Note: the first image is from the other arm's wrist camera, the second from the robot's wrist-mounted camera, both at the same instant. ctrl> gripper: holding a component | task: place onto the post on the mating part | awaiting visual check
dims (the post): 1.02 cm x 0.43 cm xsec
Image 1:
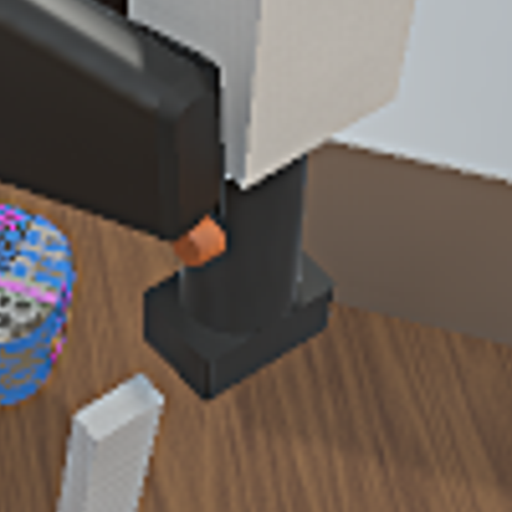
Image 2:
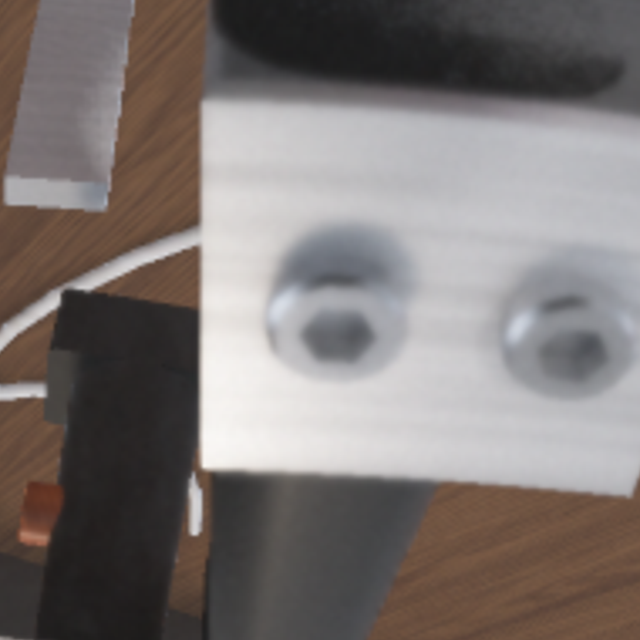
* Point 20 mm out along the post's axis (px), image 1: (138,314)
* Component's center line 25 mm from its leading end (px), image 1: (248,188)
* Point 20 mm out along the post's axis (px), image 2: (31,350)
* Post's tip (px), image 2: (55,193)

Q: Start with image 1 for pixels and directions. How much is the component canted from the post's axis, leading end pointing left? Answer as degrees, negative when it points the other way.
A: -6

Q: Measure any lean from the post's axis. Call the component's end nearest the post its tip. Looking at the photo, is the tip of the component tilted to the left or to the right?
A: To the right.
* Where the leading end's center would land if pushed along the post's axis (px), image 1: (215,393)
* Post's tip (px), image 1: (119,406)
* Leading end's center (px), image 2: (147,337)
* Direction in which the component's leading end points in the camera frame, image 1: [0.12, 0.59, 0.80]
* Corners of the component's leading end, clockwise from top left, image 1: (139,335), (262,261), (330,327), (205,405)
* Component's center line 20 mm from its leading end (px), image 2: (119,502)

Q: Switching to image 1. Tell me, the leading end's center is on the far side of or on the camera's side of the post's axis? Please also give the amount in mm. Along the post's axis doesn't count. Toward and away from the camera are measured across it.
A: 5 mm to the far side

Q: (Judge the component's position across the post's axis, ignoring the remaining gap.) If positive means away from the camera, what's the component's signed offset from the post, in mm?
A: +5 mm
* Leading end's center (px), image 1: (234,331)

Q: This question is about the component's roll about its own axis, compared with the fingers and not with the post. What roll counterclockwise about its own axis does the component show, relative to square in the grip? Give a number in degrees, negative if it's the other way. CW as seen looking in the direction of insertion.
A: -9
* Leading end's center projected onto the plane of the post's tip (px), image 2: (157,234)

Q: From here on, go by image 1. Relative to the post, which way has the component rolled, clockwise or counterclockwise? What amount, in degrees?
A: 3° clockwise

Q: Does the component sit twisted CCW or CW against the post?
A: It sits twisted 3° CW.
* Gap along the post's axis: 14 mm
